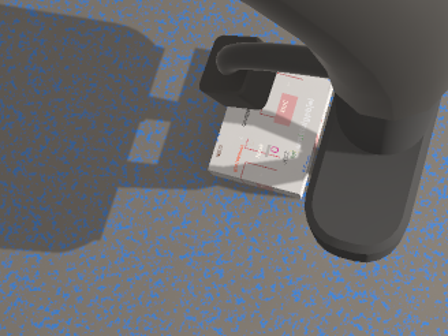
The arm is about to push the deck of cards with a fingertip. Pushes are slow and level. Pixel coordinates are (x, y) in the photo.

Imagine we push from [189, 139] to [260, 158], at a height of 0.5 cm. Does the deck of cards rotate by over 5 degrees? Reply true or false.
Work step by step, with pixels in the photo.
In the photo, it goes mostly right.
The center of mass is at [273, 122].
The push's line passes below the center of mass.
Pushing right, below the center of mass, turns it counterclockwise.
Answer: true
